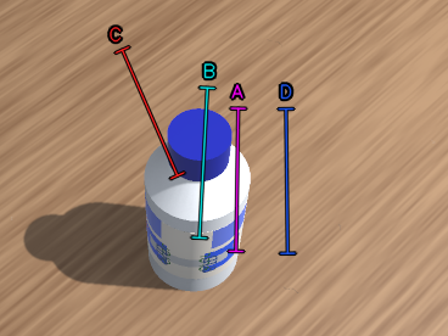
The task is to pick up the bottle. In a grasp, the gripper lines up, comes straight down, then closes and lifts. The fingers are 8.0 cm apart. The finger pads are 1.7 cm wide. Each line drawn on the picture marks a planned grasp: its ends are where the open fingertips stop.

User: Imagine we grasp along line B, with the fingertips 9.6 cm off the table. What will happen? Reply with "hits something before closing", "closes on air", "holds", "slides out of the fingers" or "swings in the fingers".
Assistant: holds
